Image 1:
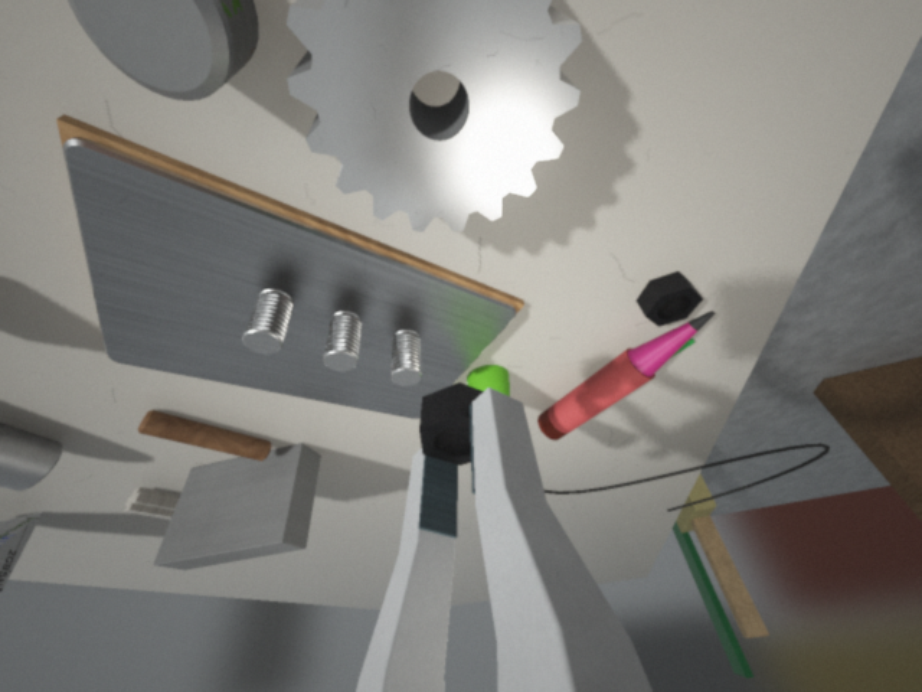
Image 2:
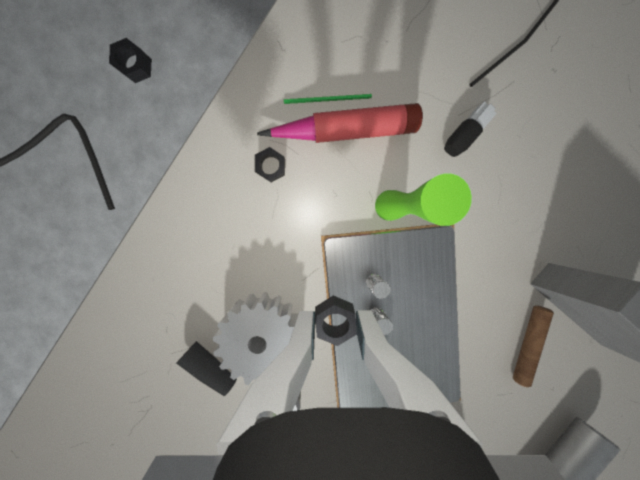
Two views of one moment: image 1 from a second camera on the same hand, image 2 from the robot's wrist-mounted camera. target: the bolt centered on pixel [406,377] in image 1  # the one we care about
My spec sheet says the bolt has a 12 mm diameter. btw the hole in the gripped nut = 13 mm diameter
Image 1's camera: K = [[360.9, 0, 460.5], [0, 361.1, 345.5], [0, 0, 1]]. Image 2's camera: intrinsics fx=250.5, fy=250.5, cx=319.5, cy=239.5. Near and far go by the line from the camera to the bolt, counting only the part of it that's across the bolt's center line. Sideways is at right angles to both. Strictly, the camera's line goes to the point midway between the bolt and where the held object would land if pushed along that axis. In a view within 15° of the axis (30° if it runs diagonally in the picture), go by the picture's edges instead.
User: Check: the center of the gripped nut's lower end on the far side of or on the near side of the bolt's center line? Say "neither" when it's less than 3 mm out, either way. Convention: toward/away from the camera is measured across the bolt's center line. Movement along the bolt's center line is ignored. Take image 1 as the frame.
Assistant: near side
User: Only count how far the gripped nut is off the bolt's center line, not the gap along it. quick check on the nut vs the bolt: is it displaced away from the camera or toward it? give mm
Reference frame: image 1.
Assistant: toward the camera, 29.5 mm
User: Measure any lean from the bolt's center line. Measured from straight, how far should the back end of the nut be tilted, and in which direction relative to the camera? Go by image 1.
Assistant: 7°, away from the camera
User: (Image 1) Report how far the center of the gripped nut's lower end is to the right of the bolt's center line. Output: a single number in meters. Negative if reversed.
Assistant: 0.0164
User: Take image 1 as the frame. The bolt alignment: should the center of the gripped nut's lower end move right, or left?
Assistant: left
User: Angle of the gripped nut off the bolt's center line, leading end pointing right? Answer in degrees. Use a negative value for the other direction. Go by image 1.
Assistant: 5
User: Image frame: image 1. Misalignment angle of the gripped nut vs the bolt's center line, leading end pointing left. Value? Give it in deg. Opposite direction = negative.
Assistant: -5
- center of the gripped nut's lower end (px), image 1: (460, 409)
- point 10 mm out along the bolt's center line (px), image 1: (406, 400)
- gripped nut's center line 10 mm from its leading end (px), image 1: (460, 441)
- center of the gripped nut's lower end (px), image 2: (334, 314)
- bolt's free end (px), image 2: (381, 290)
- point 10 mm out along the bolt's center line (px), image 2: (386, 295)
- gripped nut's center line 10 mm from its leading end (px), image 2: (335, 325)
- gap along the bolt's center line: 0.0320 m
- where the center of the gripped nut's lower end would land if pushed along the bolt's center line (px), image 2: (329, 294)
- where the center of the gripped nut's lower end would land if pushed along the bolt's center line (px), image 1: (451, 322)
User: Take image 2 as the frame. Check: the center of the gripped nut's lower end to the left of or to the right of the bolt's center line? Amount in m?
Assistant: left, 0.0302 m
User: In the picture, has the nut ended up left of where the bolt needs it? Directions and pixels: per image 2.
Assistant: Yes
